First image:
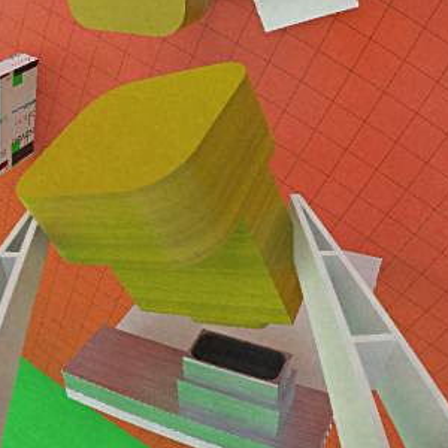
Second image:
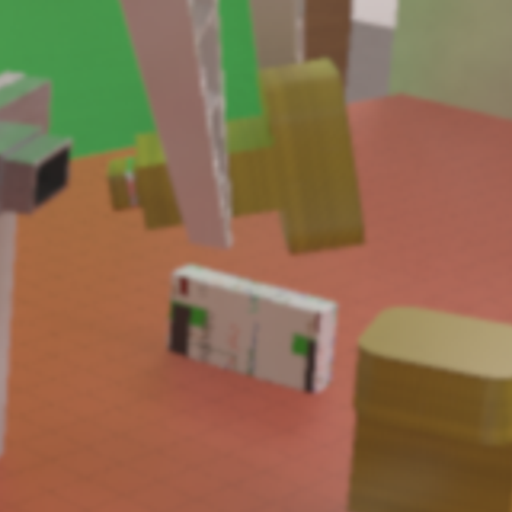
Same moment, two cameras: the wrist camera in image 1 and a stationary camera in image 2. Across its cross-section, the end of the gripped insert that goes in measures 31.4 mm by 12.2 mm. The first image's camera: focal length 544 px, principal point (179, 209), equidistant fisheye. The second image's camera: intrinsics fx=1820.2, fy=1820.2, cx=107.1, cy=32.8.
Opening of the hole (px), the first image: (238, 355)
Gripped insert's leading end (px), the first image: (233, 313)
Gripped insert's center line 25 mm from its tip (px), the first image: (205, 263)
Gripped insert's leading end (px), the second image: (110, 185)
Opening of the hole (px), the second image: (52, 176)
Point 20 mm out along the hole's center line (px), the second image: (109, 184)
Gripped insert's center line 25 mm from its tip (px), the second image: (186, 174)
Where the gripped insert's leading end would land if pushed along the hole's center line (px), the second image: (55, 177)
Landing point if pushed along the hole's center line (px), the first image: (232, 352)
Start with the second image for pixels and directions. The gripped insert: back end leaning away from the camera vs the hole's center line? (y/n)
Yes
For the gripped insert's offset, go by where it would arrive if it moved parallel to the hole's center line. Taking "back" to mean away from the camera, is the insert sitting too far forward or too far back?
too far back
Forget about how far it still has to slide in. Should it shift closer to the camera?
Yes
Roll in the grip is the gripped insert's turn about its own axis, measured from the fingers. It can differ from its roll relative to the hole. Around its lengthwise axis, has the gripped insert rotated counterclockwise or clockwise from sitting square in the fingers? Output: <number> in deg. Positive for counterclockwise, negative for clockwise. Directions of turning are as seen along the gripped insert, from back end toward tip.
-29
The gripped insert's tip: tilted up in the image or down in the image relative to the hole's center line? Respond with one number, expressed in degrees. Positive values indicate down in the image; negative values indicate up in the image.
17
